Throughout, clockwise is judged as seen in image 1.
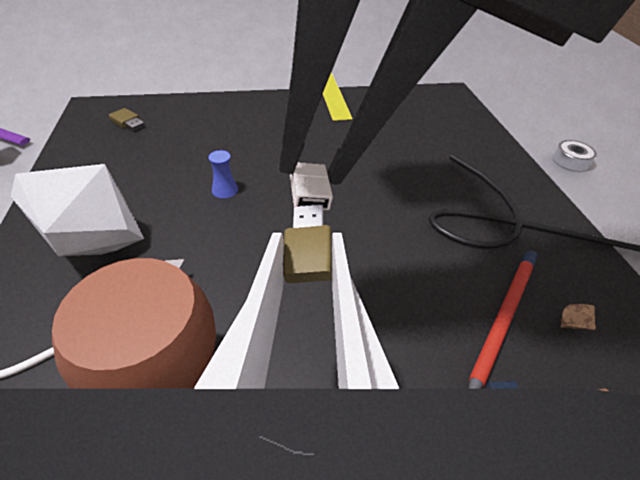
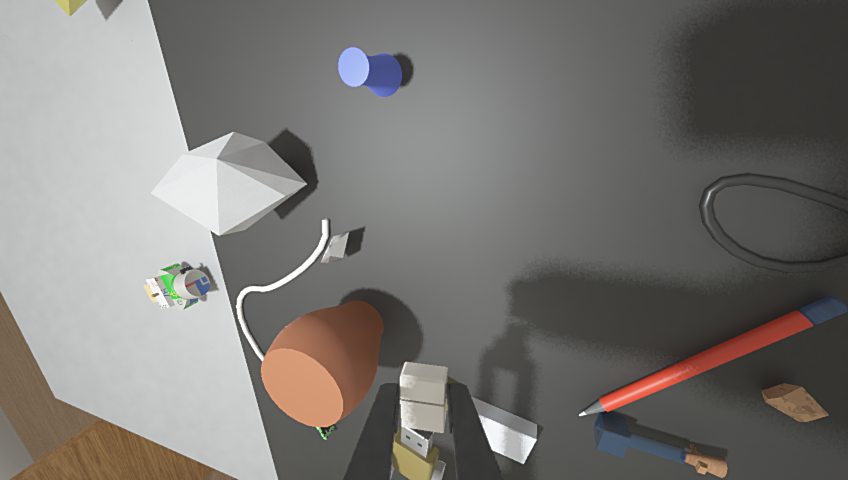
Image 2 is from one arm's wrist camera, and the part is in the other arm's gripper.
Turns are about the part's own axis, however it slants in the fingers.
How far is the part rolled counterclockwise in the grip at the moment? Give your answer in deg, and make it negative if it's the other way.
8.2

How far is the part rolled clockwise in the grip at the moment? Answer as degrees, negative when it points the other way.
-8.2
